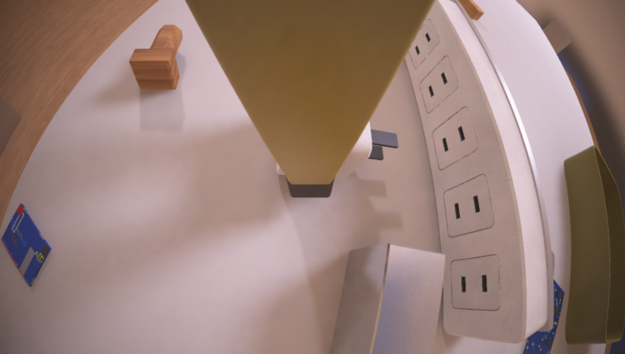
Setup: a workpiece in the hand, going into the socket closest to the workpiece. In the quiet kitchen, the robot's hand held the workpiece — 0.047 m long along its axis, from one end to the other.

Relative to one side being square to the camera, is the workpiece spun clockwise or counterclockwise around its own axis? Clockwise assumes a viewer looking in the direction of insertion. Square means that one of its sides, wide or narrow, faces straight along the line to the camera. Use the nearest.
Counterclockwise
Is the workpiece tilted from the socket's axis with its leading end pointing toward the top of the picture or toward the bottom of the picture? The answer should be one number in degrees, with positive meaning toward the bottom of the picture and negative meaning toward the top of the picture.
0
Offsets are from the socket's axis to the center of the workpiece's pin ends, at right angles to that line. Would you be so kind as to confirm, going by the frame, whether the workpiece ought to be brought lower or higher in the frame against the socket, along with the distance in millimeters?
Higher, 9.7 mm
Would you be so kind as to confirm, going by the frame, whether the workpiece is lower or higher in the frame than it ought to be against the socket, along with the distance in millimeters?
Lower, 9.7 mm
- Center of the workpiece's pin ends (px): [389, 147]
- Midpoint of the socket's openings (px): [453, 139]
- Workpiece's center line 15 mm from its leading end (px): [358, 143]
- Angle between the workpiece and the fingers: 75°
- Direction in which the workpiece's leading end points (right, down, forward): [0.97, 0.09, 0.24]
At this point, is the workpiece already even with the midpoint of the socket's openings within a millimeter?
No
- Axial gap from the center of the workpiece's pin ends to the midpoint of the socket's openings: 3.66 cm
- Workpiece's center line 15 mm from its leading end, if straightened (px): [358, 142]
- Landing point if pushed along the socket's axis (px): [448, 157]
